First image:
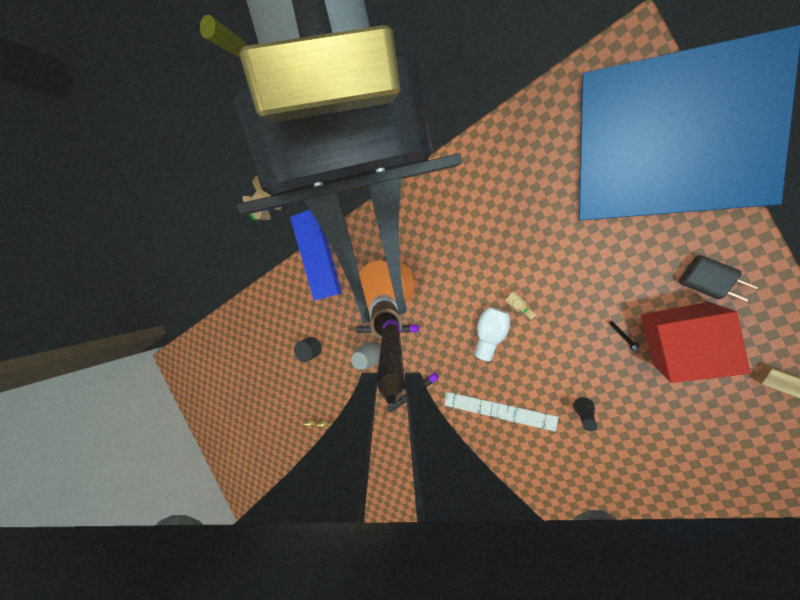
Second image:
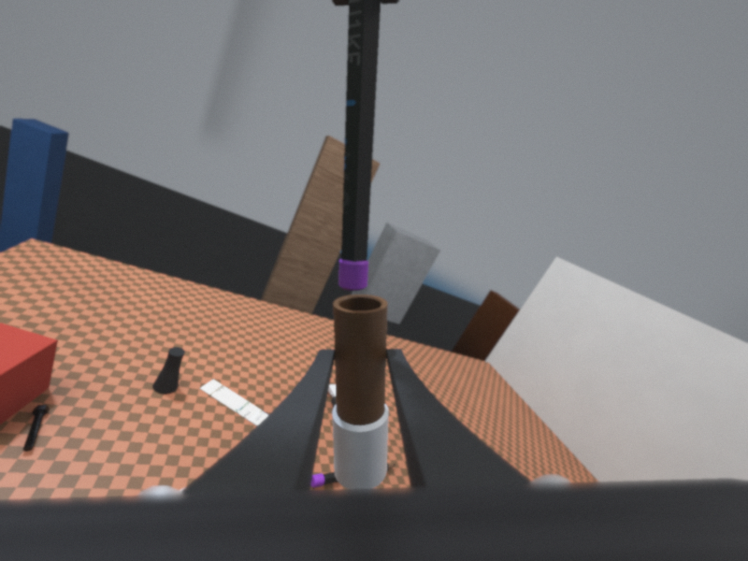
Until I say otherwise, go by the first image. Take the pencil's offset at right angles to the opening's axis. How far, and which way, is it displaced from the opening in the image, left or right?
3.0 mm right
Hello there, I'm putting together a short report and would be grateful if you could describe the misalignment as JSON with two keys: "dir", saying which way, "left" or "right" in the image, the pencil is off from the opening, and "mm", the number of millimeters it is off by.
{"dir": "right", "mm": 3.0}
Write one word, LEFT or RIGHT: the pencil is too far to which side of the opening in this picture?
RIGHT
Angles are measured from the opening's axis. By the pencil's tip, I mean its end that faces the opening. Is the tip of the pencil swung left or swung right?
It's swung right.
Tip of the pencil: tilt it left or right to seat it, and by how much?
Left by 3°
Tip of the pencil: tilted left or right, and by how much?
Right by 3°
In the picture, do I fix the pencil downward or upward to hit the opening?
Fix it upward in the picture.
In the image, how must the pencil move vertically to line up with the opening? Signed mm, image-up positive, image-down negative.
+1.0 mm
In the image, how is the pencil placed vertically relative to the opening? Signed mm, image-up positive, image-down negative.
-1.0 mm
